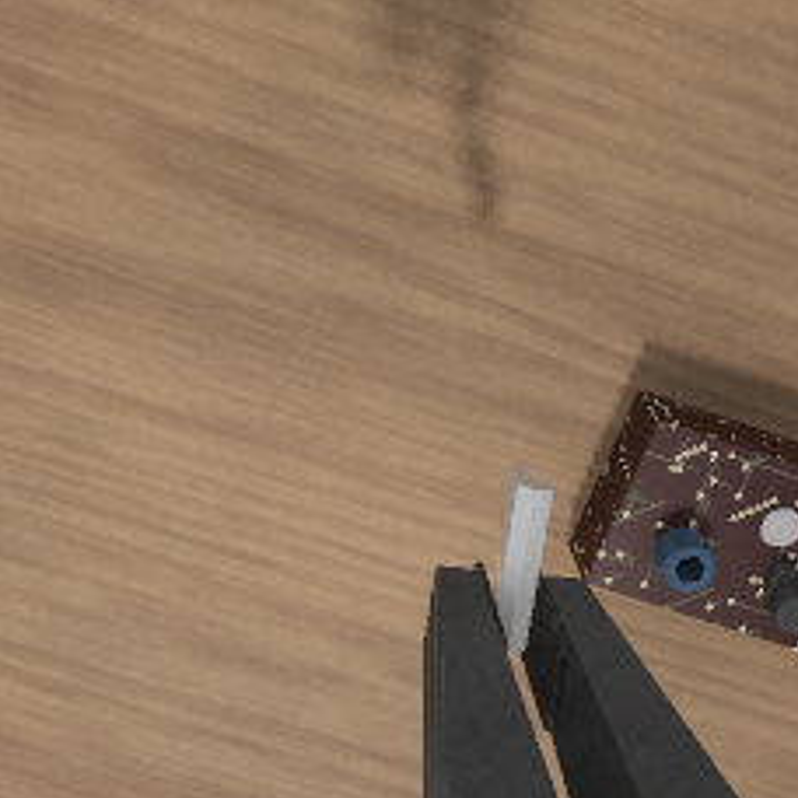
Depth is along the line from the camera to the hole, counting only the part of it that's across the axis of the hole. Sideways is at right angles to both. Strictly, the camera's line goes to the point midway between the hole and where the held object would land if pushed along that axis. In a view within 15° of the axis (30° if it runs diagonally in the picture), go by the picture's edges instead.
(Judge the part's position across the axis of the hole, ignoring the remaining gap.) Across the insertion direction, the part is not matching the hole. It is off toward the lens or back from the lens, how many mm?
Toward the lens, 34 mm.
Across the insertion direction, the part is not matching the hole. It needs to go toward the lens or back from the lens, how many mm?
Back from the lens, 34 mm.
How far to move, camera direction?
34 mm away from the camera.
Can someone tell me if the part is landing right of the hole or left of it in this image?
It's landing left of it.
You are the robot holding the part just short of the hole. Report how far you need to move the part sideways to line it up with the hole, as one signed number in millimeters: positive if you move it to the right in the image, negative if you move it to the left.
+15 mm
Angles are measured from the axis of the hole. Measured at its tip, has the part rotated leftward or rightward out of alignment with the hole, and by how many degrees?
Rightward, 7°
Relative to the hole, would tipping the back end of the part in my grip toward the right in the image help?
Yes
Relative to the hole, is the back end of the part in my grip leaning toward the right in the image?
No
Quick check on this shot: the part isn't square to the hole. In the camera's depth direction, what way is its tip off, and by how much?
Away from the camera, 8°
